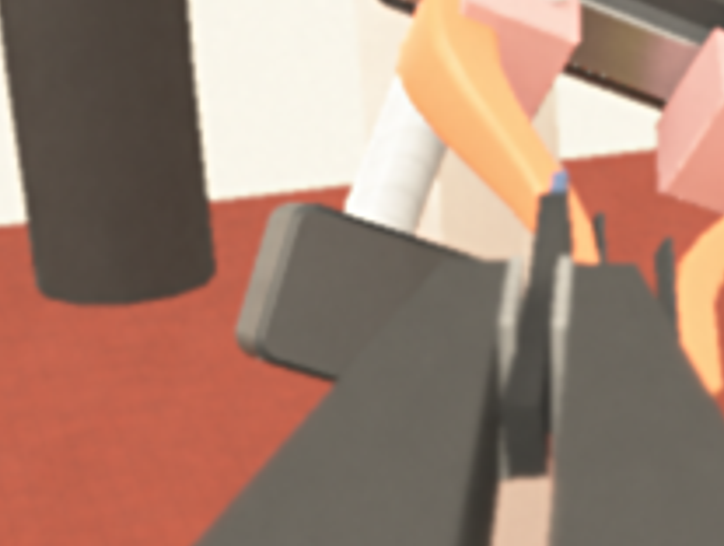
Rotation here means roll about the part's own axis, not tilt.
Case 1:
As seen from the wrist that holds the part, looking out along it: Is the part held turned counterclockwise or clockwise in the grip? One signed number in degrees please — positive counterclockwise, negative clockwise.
6
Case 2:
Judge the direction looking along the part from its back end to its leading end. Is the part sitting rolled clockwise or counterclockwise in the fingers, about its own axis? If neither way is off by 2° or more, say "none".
Counterclockwise
